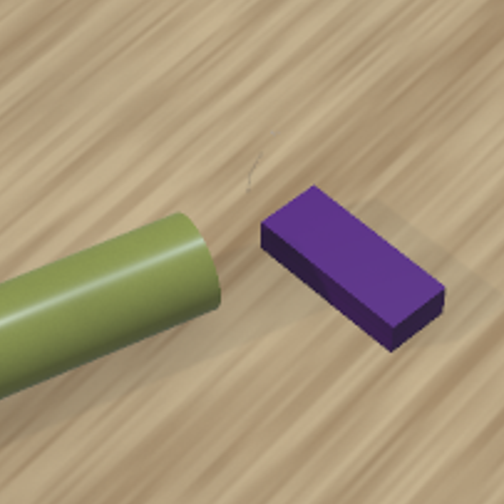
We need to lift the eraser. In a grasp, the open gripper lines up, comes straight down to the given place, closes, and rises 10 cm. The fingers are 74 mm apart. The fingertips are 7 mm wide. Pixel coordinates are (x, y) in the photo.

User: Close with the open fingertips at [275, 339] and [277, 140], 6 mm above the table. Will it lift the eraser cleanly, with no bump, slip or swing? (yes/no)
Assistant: no
